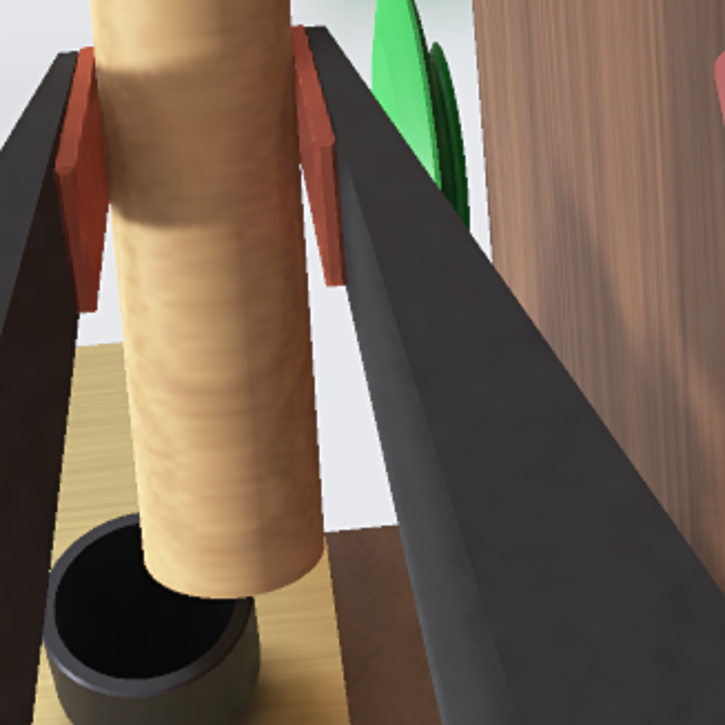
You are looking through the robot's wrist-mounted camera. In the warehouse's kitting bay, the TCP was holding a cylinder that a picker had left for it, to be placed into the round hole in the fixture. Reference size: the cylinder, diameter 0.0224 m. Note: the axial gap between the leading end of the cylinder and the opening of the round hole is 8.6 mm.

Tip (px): (234, 547)
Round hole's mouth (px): (145, 596)
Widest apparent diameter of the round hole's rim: 185 px
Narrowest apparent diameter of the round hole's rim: 153 px
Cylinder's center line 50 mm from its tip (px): (202, 159)
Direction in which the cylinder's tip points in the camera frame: [0.07, 0.97, 0.25]
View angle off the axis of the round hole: 36°
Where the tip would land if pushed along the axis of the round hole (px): (240, 589)
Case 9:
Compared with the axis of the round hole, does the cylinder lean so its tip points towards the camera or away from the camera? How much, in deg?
Towards, 22°
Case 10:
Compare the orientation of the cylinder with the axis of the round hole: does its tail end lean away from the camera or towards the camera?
Away
